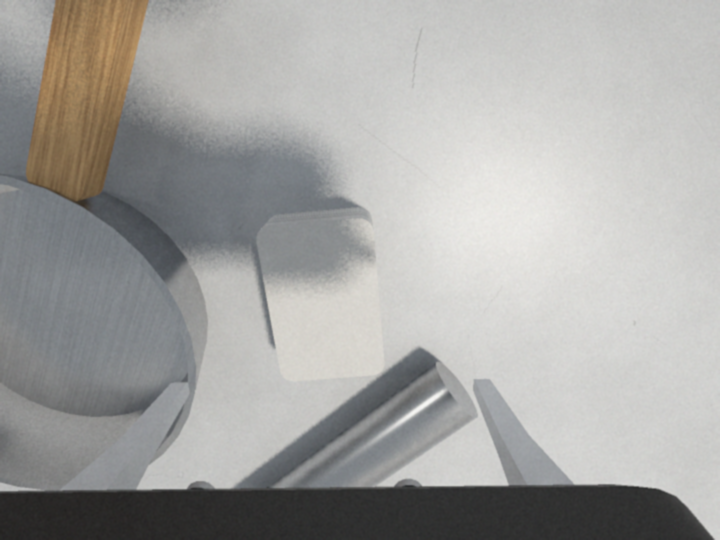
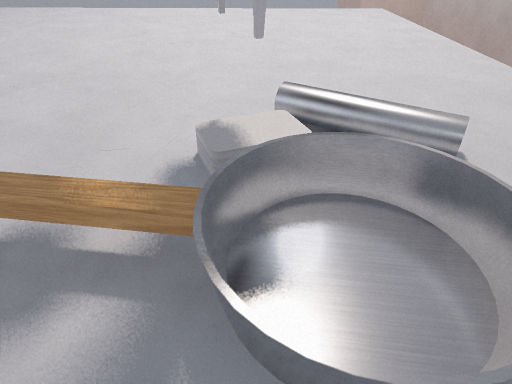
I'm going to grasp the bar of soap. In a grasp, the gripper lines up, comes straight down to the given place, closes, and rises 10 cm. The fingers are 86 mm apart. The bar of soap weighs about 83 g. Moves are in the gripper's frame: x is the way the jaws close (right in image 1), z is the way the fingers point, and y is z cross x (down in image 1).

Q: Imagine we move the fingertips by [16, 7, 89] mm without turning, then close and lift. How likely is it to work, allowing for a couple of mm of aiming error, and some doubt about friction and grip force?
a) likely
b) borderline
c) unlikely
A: c

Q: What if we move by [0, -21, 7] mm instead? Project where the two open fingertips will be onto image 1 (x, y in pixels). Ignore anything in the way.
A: [186, 314] and [472, 311]
